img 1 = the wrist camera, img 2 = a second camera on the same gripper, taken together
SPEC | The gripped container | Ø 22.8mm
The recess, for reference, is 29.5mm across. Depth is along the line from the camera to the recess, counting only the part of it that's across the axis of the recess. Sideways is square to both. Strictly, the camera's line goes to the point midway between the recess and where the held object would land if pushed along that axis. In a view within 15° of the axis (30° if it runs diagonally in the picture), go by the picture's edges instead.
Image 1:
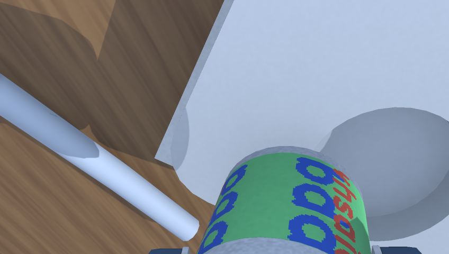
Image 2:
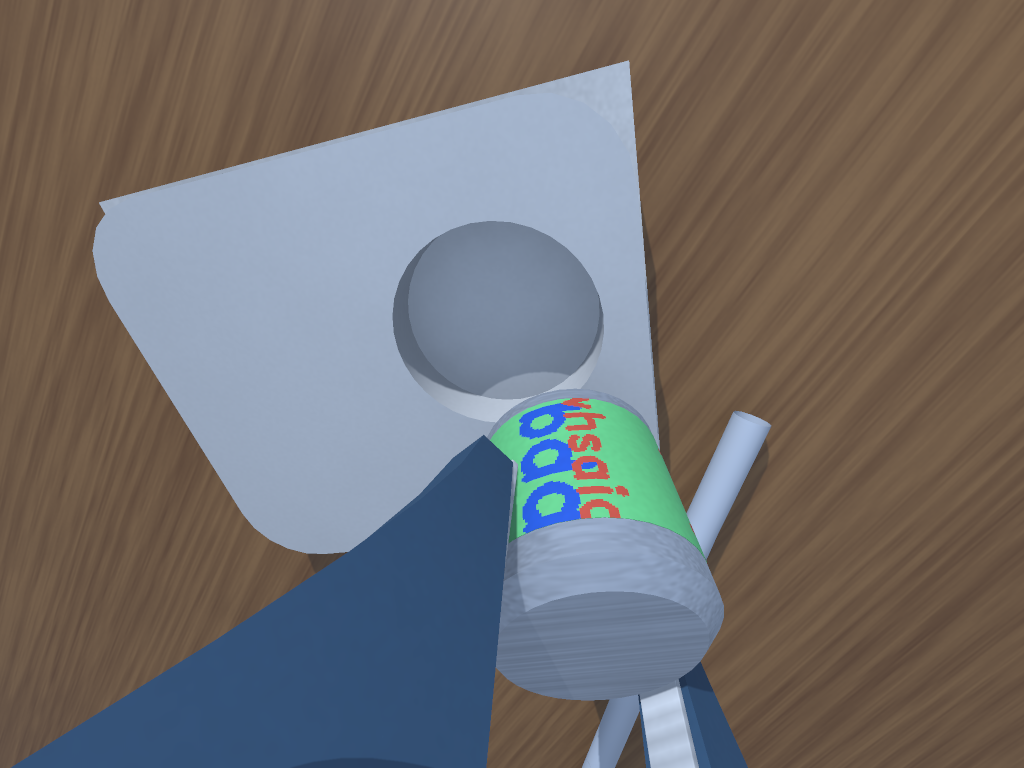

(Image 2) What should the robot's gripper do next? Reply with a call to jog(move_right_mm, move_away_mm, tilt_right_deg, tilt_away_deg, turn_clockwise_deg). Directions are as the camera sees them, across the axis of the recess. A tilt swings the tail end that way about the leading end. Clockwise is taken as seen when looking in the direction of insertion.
jog(-11.4, -13.2, -6, -6, 0)
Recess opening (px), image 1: (385, 180)
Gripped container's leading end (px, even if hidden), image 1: (291, 198)
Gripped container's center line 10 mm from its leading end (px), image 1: (285, 241)
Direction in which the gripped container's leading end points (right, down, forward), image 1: [0.23, -0.46, 0.86]
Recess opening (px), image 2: (496, 332)
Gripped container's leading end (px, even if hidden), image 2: (566, 449)
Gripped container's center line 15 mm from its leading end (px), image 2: (581, 541)
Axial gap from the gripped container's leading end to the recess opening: 6.9 mm
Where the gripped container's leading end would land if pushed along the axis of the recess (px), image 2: (565, 422)
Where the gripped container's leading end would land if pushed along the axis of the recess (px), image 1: (288, 174)
